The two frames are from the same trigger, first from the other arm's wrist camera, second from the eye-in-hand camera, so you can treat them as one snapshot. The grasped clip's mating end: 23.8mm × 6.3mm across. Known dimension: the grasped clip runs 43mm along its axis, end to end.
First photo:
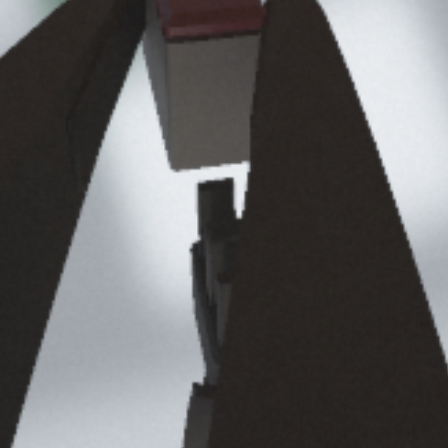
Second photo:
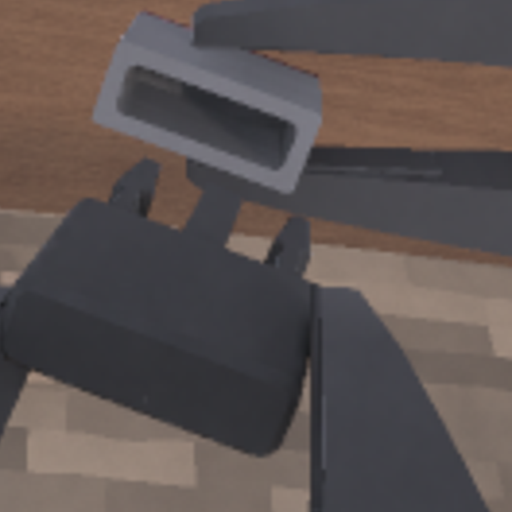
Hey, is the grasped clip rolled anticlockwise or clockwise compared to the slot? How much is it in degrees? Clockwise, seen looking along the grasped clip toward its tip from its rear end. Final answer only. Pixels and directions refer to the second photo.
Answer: Anticlockwise, 1°

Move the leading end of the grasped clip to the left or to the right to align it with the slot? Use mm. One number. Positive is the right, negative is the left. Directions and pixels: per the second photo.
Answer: -4.3

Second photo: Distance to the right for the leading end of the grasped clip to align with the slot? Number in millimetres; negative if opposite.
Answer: -4.3

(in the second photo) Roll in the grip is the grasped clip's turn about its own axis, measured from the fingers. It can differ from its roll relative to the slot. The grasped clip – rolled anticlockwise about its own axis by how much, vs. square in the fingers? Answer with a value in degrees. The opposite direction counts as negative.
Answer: -20

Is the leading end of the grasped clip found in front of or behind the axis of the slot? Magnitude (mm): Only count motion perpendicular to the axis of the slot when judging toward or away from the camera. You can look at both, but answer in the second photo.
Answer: Behind, 4.1 mm

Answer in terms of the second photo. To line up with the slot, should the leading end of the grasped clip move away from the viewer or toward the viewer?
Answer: Toward

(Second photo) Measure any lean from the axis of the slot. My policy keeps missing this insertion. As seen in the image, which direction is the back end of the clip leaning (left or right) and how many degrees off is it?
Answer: Left, 5 degrees

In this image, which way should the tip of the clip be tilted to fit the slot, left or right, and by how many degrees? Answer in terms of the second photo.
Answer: Left, 5 degrees
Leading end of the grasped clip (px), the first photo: (226, 228)
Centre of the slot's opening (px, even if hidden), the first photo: (197, 98)
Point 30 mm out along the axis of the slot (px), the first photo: (199, 236)
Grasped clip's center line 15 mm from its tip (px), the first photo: (226, 280)
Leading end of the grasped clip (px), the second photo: (218, 211)
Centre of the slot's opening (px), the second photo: (206, 117)
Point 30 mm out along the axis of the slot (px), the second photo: (185, 188)
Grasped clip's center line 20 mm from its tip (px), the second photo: (188, 275)
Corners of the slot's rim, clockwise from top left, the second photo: (130, 61), (300, 125), (281, 173), (112, 110)
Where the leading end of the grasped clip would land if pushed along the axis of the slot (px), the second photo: (230, 152)
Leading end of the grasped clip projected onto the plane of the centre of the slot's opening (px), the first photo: (227, 115)

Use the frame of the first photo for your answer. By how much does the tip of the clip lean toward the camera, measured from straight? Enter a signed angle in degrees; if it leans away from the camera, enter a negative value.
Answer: 5°

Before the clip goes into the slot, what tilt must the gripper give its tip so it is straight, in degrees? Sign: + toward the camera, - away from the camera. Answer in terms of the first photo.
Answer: -5°
